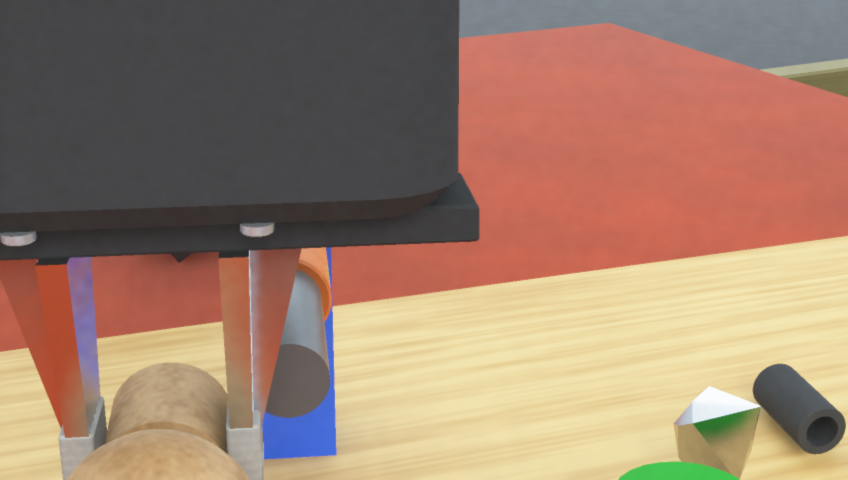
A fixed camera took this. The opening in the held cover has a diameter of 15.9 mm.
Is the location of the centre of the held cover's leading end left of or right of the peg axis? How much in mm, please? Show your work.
Leading end at (172, 413), peg at (288, 381)
Gap along the axis ≈ 1.8 mm
Pushed straight on, it lands at (172, 408)
Its miss has a component of 114.5 px left
Scale that way ≈ 5.68 px/mm
Offset = 114.5 / 5.68 = 20.2 mm
Answer: left, 20.2 mm
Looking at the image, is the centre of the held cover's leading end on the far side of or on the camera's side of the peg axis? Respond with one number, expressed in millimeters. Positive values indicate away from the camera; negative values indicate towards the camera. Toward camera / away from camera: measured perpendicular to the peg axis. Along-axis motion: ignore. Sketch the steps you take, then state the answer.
Leading end at (172, 413), peg at (288, 381)
Gap along the axis ≈ 1.8 mm
Pushed straight on, it lands at (172, 408)
Its miss has a component of 31.4 px away from the camera
Scale that way ≈ 5.02 px/mm
Offset = 31.4 / 5.02 = 6.3 mm
Answer: +6.3
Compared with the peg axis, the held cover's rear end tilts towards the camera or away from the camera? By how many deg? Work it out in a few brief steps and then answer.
If it were straight, the held cover would be seen about 29° from end-on
It's seen about 31° from end-on
Its rear end leans 31 - 29 = 2° away from the camera, so its leading end points towards the camera
Answer: away, 2 degrees
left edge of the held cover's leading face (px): (111, 411)
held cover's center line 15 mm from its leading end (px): (166, 460)
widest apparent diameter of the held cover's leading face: 120 px
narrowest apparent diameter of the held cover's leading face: 101 px
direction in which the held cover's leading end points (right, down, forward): [-0.12, -0.40, 0.91]
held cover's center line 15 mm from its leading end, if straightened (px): (165, 456)
